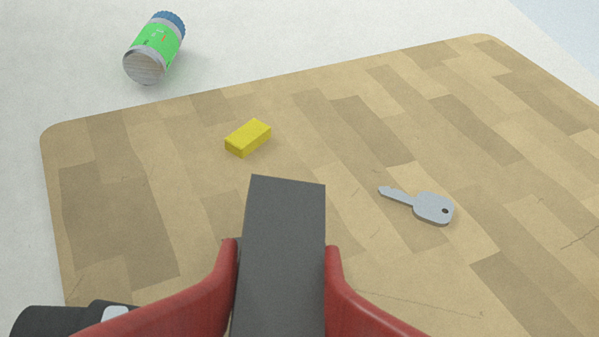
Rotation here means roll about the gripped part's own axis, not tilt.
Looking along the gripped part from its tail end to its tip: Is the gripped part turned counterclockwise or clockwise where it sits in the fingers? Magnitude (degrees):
clockwise, 7 deg
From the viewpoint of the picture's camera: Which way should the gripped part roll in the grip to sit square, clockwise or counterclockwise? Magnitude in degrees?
counterclockwise, 7 deg
